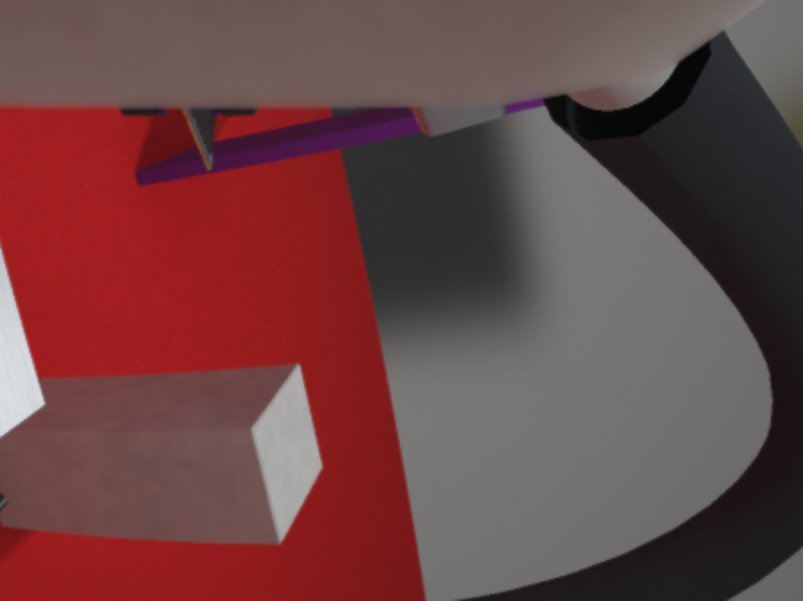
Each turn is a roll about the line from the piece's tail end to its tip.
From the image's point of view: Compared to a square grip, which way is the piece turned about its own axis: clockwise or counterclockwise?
Counterclockwise
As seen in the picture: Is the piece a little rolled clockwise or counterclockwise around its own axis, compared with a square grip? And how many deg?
Counterclockwise, 22 degrees
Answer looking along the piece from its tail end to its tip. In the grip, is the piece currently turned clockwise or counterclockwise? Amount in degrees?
Counterclockwise, 22 degrees
